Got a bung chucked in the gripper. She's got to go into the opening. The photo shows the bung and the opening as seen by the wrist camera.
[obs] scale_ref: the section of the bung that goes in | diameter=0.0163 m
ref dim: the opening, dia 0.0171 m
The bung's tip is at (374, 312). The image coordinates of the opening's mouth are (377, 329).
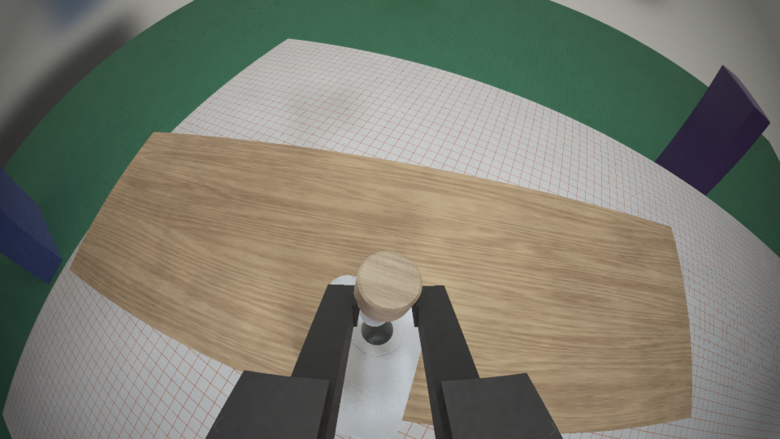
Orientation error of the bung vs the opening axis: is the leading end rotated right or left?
left
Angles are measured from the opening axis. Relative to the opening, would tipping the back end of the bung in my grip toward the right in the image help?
No
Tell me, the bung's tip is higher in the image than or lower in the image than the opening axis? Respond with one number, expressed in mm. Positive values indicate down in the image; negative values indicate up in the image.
-3
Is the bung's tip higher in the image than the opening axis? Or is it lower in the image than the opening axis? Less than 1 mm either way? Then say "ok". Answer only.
higher
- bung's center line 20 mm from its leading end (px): (381, 298)
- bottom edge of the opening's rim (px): (376, 345)
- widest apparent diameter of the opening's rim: 32 px
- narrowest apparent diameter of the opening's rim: 31 px
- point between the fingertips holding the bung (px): (386, 295)
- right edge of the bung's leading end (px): (388, 313)
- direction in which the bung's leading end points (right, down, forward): [-0.18, 0.54, 0.82]
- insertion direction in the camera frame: [-0.01, 0.53, 0.85]
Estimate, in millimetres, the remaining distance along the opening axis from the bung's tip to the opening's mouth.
Can't tell exactly when looking along the axis: roughly 18 to 36 mm. A side view would help.
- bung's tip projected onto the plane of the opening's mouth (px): (375, 323)
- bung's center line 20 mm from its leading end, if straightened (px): (372, 299)
